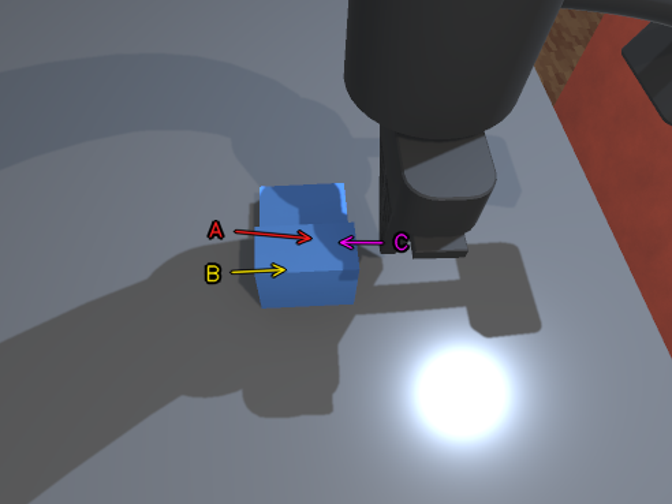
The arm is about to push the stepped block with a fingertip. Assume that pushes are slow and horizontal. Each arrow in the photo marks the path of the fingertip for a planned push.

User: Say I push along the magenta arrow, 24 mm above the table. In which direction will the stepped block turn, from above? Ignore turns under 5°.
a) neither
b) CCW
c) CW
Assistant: a
